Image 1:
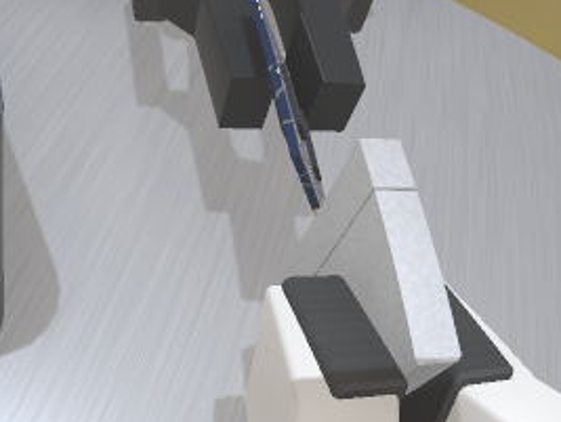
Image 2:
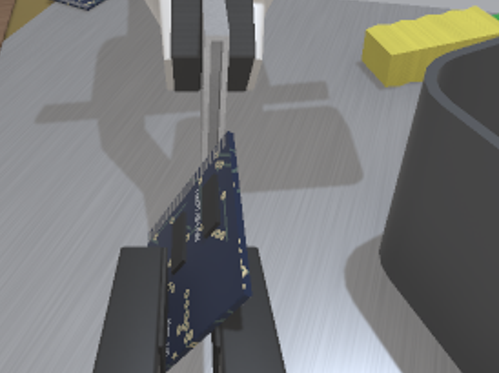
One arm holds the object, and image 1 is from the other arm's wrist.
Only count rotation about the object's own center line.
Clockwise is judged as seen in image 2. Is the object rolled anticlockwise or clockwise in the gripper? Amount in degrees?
29.1° clockwise
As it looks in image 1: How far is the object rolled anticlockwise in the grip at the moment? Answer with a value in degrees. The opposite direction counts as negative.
29.1
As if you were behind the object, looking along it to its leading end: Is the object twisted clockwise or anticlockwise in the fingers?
Clockwise
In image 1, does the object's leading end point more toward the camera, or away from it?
Toward
